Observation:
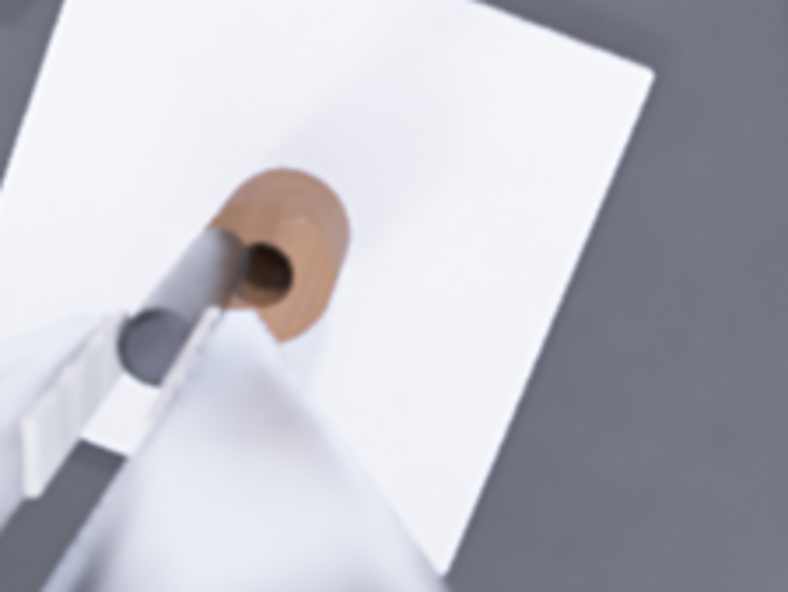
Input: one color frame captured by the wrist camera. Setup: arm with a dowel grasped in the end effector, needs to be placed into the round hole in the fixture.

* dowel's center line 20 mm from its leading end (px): (196, 289)
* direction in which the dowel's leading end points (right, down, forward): [0.00, -0.14, 0.99]

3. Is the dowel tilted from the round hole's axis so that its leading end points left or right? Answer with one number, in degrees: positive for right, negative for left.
-2

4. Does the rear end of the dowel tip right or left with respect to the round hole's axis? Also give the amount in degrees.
2 degrees right
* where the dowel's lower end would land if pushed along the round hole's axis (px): (221, 253)

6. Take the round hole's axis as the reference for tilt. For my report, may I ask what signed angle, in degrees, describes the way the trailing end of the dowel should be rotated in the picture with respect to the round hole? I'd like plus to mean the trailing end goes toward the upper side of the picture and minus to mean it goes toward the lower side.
-3°

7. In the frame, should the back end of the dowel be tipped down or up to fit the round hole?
down
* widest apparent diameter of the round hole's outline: 68 px
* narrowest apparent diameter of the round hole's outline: 65 px
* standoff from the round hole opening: 2.4 mm
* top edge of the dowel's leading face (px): (217, 234)

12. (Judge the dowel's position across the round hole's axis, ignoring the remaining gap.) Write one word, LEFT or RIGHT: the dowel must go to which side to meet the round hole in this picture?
RIGHT

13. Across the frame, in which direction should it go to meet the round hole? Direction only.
right
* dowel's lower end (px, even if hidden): (218, 257)
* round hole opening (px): (261, 274)

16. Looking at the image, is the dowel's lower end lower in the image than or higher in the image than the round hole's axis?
higher

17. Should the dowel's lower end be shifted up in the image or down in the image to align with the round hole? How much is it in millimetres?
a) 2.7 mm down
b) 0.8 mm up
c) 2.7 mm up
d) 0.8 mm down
a
